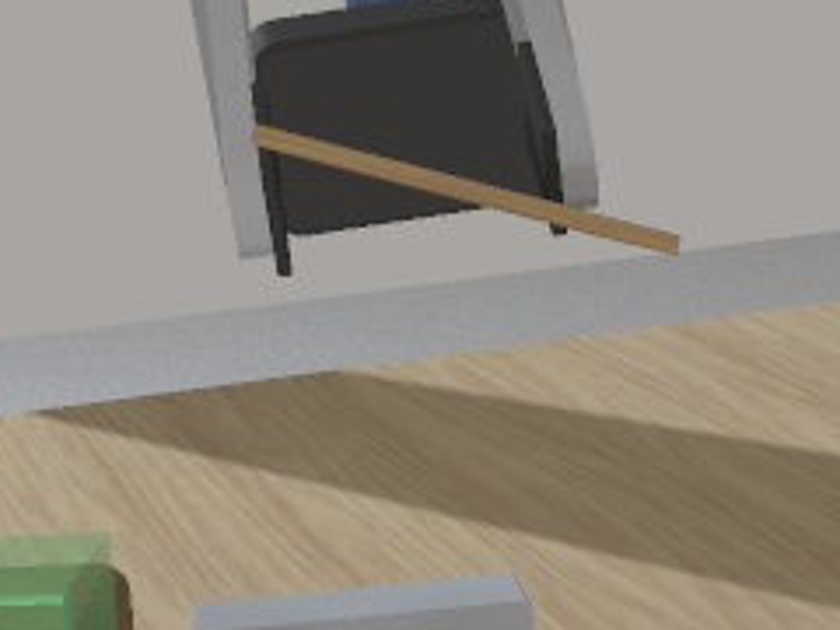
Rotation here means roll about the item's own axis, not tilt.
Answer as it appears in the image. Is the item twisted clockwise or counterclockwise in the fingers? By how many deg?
clockwise, 23°
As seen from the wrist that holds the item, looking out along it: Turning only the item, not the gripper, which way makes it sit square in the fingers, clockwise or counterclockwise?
clockwise
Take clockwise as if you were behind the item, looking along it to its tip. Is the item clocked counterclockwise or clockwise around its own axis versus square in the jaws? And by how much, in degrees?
counterclockwise, 23°
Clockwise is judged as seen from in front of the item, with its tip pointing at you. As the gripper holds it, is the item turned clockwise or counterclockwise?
clockwise
